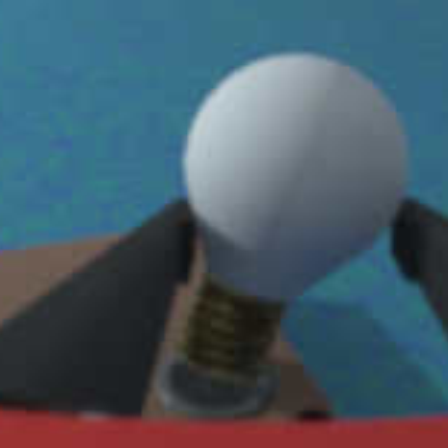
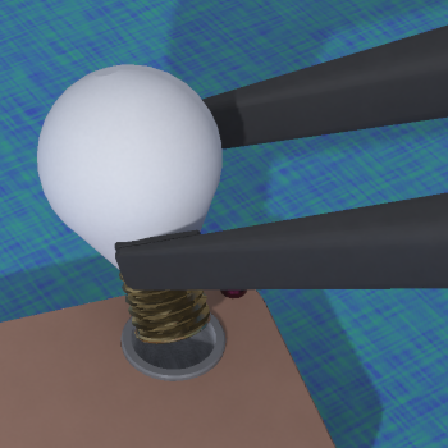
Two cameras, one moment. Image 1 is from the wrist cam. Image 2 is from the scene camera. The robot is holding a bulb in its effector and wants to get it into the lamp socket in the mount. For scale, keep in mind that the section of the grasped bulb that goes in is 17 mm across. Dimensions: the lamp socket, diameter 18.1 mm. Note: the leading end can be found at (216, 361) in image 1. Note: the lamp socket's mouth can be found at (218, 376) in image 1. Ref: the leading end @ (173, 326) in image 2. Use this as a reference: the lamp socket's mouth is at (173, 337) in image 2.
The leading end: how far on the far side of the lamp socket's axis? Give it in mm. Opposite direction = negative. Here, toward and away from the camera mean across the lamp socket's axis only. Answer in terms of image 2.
-0.2
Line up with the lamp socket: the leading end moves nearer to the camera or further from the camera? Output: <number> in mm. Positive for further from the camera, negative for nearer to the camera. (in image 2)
+0.2
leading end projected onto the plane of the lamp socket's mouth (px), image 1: (216, 376)
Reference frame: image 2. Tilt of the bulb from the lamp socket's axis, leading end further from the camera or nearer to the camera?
nearer
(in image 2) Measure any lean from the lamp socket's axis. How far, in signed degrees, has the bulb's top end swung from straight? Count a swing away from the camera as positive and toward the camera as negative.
+23°
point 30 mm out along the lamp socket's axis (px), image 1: (214, 237)
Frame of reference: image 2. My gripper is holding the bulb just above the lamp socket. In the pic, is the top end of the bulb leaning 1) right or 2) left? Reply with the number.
2
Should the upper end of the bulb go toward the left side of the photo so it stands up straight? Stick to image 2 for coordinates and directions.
No
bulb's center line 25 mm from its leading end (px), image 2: (145, 219)
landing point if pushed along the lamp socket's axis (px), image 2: (173, 338)
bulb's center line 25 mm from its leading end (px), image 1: (267, 238)
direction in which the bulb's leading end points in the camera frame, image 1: [-0.36, 0.93, -0.01]
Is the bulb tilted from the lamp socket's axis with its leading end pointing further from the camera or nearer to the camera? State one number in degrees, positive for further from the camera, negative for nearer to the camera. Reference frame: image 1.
-15
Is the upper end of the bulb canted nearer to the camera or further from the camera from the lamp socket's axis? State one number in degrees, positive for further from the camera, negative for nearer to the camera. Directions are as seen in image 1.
+15
